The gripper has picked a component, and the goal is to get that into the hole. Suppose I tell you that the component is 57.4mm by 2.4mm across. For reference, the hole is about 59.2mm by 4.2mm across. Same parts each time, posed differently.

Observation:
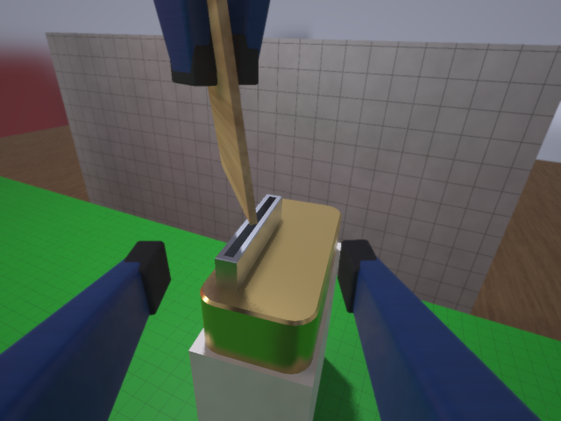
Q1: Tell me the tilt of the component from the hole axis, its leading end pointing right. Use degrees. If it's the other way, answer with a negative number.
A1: +7

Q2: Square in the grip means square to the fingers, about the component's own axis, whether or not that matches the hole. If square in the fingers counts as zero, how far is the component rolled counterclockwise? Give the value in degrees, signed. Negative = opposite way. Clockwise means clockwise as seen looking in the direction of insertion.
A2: -26

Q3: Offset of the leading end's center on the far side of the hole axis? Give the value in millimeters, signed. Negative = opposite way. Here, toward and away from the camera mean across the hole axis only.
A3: -17
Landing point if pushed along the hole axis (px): (237, 241)
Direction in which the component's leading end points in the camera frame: [0.09, 0.87, 0.48]

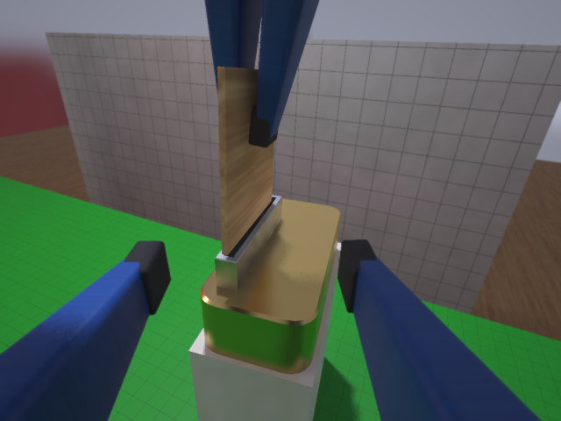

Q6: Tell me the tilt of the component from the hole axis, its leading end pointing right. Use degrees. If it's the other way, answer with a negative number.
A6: -1

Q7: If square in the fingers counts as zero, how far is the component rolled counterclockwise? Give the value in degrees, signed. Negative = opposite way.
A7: 0

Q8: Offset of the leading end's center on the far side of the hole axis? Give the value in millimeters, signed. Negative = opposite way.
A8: -5
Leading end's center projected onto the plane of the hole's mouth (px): (250, 226)
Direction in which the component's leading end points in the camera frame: [-0.05, 0.91, 0.40]

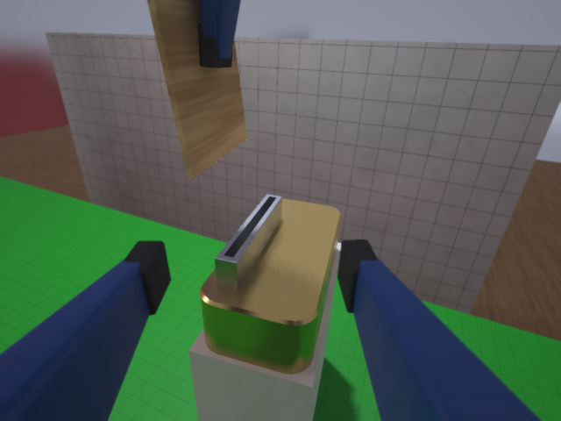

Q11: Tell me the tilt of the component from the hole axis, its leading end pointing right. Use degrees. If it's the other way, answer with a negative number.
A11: +7

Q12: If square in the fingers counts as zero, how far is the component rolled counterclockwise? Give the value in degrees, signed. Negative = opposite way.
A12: 0

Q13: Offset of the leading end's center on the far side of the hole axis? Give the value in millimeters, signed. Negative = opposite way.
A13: +14
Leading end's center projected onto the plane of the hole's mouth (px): (225, 208)
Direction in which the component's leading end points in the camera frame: [0.08, 0.89, 0.45]

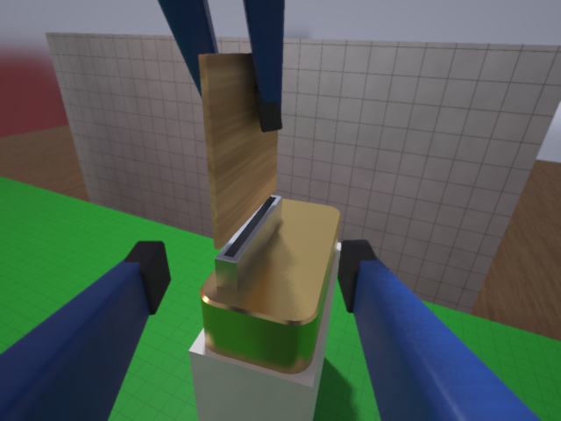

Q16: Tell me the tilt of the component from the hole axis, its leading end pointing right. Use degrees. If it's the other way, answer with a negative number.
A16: 0

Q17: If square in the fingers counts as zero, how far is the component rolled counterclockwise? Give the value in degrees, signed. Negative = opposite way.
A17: -27

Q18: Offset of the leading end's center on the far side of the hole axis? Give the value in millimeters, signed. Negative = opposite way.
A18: -6
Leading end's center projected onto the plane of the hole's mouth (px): (250, 228)
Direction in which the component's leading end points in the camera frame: [-0.03, 0.88, 0.47]

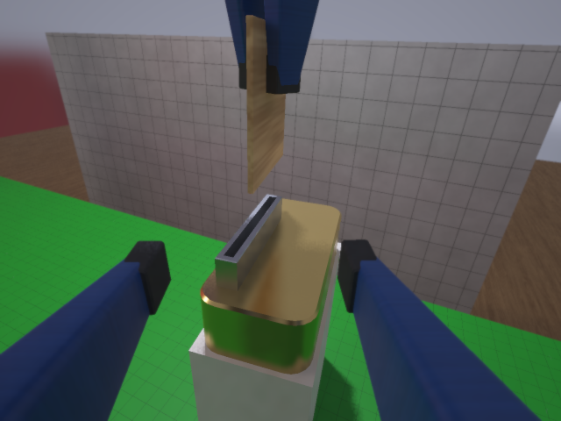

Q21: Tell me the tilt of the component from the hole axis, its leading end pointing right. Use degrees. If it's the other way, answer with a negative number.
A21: 0

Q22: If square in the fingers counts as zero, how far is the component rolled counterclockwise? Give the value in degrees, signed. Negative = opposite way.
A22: +31

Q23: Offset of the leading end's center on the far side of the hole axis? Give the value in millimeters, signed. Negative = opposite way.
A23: +19
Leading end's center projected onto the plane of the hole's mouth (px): (267, 203)
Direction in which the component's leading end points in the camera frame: [-0.04, 0.89, 0.45]
